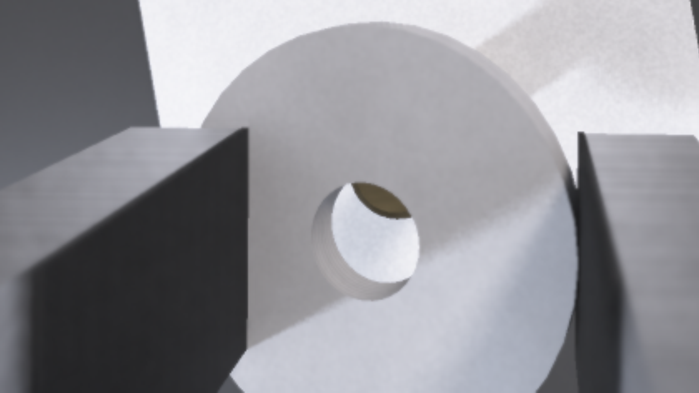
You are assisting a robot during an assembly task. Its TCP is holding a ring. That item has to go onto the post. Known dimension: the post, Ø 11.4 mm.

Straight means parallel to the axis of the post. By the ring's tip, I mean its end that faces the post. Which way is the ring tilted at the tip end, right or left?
Right
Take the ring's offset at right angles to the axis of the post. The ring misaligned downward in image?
Yes
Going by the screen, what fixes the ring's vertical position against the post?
Bring it higher
